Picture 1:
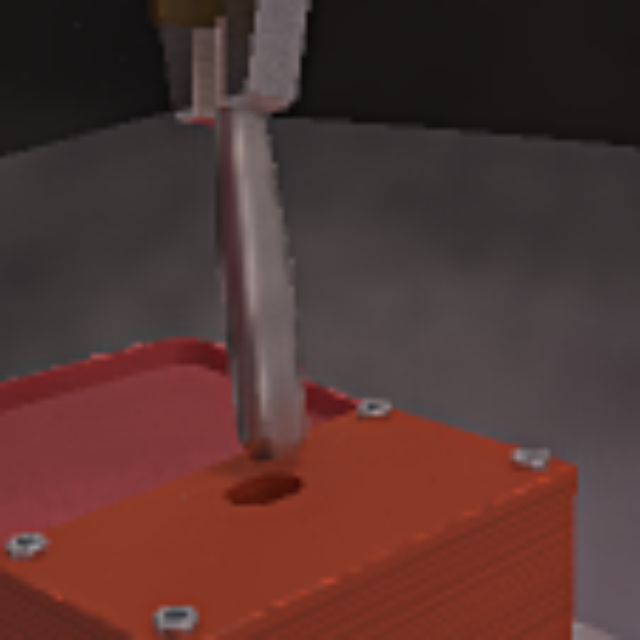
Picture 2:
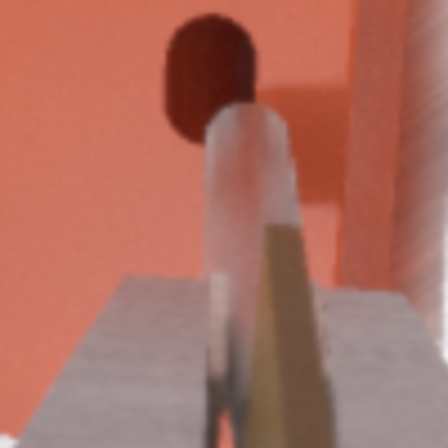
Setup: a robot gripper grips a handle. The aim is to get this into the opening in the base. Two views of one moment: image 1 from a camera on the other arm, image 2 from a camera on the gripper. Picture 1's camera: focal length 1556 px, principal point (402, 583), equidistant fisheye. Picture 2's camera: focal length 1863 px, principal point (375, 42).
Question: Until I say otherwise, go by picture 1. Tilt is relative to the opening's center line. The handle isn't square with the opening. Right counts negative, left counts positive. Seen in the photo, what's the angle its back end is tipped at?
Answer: 2.5°
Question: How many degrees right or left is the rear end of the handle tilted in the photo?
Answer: 2.5° left.
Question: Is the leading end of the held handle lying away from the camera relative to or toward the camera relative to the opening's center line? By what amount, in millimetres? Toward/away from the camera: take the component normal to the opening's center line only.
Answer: Away, 8.4 mm
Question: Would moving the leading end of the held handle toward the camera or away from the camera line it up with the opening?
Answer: Toward
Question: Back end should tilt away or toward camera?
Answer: toward
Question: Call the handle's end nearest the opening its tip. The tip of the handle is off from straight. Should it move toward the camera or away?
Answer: away
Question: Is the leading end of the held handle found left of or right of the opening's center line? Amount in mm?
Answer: Right, 2.4 mm
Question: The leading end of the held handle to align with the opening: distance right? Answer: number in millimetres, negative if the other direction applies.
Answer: -2.4
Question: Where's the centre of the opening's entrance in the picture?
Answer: (263, 489)
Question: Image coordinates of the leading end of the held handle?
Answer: (275, 458)
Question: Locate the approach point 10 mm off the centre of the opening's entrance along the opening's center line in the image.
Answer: (259, 433)
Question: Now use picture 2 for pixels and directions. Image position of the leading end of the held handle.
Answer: (245, 152)
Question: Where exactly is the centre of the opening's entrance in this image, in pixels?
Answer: (209, 80)
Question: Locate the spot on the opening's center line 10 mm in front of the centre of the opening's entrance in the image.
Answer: (186, 85)
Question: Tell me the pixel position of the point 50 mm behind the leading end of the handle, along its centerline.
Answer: (255, 310)
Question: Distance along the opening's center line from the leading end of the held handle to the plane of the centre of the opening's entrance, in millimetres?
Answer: 2.0 mm
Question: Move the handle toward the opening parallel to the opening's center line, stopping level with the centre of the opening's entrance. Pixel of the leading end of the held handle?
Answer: (249, 150)
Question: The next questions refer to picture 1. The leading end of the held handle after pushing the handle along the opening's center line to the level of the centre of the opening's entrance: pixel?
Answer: (276, 469)
